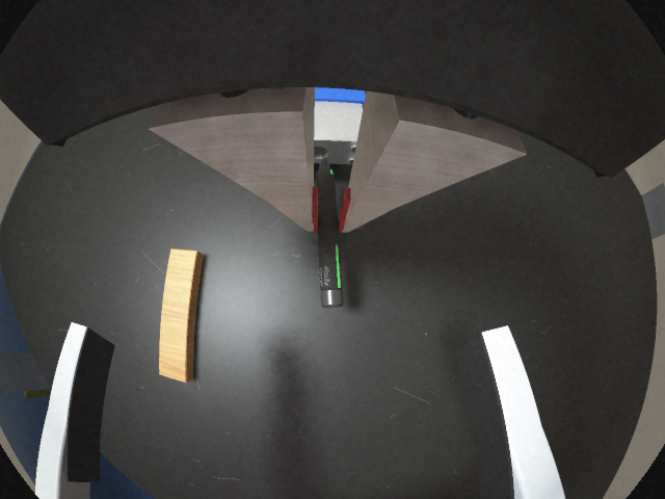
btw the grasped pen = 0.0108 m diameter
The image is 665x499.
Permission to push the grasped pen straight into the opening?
Not yet. Tilt the grasped pen's rear end 3° left, pivoting on its leading end. Move the grasped pen 3.4 mm left. Then slide it straight in.
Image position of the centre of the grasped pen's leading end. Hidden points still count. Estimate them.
(323, 155)
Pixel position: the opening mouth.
(318, 152)
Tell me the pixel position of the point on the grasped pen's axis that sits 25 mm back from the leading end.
(325, 191)
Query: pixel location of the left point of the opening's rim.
(308, 152)
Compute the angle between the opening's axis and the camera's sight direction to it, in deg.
51
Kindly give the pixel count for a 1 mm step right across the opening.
1.6
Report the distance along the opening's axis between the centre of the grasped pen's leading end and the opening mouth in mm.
2.4 mm
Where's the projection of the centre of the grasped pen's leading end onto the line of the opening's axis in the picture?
(318, 155)
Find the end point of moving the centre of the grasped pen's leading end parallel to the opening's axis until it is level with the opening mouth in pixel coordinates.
(324, 152)
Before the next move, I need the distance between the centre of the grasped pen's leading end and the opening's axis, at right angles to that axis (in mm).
3.4
